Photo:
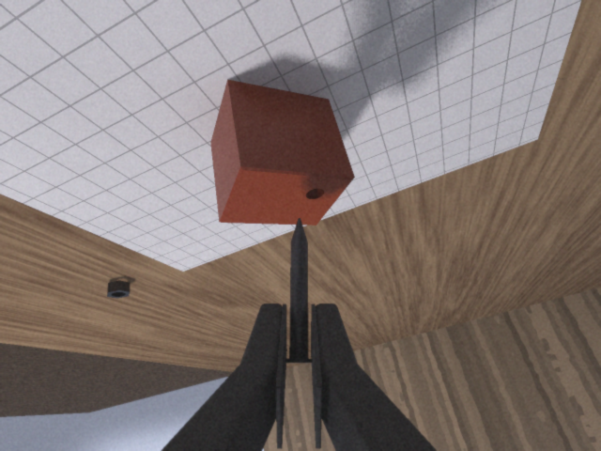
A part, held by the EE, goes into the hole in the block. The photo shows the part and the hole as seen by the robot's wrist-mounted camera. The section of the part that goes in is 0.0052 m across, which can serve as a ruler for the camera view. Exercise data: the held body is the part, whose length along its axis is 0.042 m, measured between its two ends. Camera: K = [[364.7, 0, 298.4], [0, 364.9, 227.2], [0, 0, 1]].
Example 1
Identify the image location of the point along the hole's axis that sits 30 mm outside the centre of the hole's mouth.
[336, 277]
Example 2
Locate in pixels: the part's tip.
[299, 218]
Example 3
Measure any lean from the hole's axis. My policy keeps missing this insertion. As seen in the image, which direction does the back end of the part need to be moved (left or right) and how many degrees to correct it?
Right, 12 degrees
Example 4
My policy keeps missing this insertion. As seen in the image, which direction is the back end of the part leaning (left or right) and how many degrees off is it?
Left, 12 degrees
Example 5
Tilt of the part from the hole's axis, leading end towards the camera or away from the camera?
towards
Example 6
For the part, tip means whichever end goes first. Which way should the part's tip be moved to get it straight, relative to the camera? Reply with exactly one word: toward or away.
away
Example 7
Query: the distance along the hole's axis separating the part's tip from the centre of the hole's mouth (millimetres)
11
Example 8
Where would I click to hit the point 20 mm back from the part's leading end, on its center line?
[299, 282]
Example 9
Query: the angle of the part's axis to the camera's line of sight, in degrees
68
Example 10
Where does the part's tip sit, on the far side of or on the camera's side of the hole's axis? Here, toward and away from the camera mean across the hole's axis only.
camera's side
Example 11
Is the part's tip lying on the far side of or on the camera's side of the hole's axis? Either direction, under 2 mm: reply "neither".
camera's side
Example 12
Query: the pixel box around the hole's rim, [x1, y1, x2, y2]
[305, 188, 324, 199]
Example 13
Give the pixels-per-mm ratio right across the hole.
3.0
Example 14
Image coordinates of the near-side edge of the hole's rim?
[313, 188]
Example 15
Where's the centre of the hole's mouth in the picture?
[314, 194]
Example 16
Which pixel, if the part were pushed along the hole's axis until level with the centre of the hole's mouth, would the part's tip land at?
[292, 190]
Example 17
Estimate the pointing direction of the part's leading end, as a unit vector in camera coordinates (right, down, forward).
[0.00, -0.94, 0.35]
